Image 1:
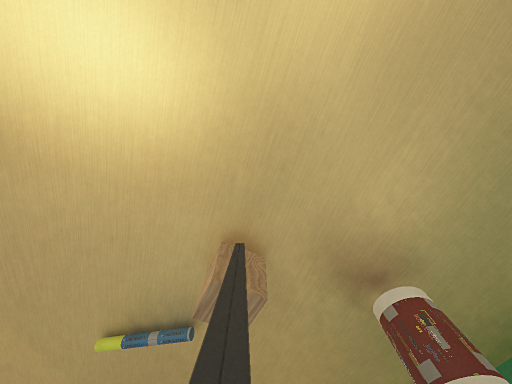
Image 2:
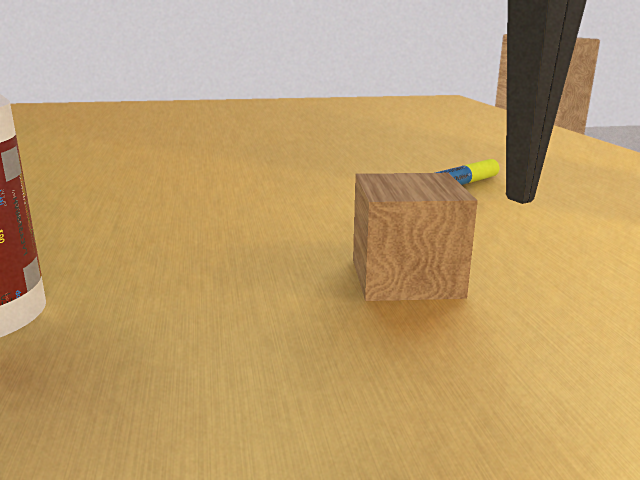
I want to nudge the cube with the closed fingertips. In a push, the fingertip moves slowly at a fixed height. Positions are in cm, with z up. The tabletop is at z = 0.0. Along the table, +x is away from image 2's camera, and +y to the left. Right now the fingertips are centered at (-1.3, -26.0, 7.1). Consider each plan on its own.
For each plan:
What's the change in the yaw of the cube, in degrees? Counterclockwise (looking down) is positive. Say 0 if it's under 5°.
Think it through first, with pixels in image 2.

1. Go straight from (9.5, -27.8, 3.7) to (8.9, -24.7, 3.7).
Center of mass: (408, 233)
Path: (483, 202) to (431, 205)
Looking along the push, its line passes 1.6 cm right of the center of mass.
Pushing on the right turns it counterclockwise.
Answer: 16

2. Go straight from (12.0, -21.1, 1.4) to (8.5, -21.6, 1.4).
Center of mass: (408, 233)
Path: (363, 223) to (375, 243)
Looking along the push, its line passes 1.4 cm right of the center of mass.
Pushing on the right turns it counterclockwise.
Answer: 17

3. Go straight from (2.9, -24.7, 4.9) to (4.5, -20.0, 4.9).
Center of mass: (408, 233)
Path: (456, 219) to (353, 208)
Looking along the push, its line passes 3.3 cm left of the center of mass.
Pushing on the left turns it clockwise.
Answer: -13
